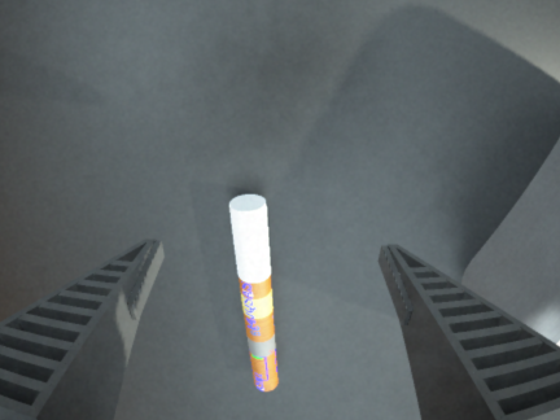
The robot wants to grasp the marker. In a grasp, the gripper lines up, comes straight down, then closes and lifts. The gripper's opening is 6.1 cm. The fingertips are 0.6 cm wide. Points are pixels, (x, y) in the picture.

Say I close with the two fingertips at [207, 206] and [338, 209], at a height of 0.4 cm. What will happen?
It's held firmly, and lifts cleanly.
